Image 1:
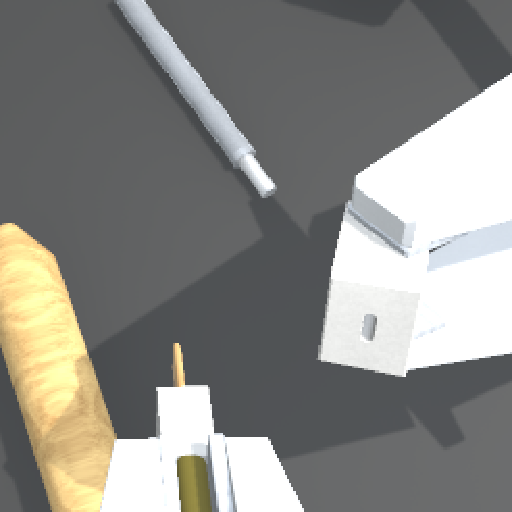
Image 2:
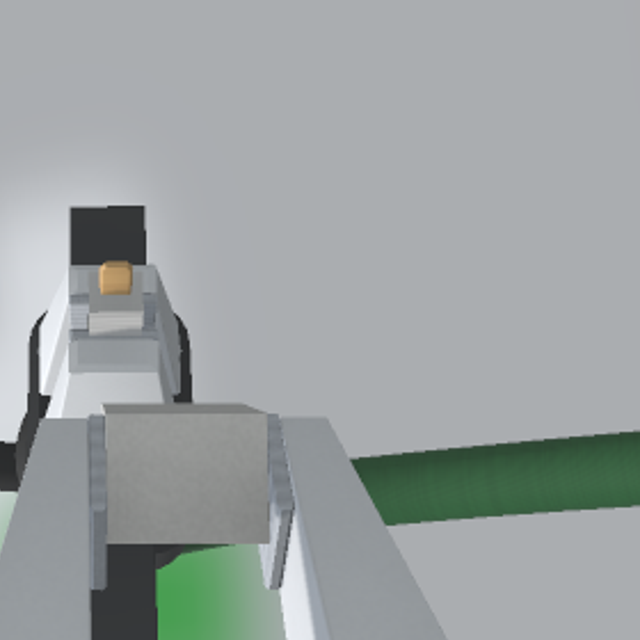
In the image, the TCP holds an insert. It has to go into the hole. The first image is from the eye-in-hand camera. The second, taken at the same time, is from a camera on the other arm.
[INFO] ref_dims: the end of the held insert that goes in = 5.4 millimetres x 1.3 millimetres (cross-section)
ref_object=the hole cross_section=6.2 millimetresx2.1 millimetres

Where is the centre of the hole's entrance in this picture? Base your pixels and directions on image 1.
(368, 328)
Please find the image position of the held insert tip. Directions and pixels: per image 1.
(175, 351)
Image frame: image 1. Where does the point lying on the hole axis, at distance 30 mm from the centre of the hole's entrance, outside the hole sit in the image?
(347, 452)
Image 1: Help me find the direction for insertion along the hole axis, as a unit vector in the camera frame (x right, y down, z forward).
[0.31, -0.58, 0.75]
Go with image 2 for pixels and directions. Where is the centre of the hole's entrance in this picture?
(171, 458)
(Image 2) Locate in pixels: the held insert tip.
(116, 264)
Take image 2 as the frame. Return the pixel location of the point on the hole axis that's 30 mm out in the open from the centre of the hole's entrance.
(158, 440)
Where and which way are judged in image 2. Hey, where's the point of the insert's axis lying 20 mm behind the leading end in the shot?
(115, 306)
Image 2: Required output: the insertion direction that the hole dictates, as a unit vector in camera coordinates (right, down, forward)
[-0.01, -0.11, -0.99]
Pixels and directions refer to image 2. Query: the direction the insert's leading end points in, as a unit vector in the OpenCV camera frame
[-0.03, -0.41, -0.91]
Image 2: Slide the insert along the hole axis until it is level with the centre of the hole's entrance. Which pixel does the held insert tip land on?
(121, 254)
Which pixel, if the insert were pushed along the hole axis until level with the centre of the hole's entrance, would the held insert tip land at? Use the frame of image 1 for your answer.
(207, 268)
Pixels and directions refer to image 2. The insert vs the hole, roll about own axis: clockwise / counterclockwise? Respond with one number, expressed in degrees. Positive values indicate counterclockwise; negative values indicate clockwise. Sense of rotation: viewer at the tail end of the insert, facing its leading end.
0
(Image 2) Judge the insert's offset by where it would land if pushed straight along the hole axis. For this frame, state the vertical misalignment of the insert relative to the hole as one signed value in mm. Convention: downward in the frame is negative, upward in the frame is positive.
+28.8 mm
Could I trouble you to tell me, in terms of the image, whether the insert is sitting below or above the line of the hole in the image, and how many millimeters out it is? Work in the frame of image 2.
Above, 28.8 mm
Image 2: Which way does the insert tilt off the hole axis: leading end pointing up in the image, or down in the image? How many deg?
18 degrees up
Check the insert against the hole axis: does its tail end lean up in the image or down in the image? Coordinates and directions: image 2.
down
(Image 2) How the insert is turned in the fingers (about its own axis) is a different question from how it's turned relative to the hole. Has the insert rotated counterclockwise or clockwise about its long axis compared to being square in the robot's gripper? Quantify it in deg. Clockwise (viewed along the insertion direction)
0 degrees
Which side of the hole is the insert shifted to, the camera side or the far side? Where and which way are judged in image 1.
The camera side, 3.5 mm.
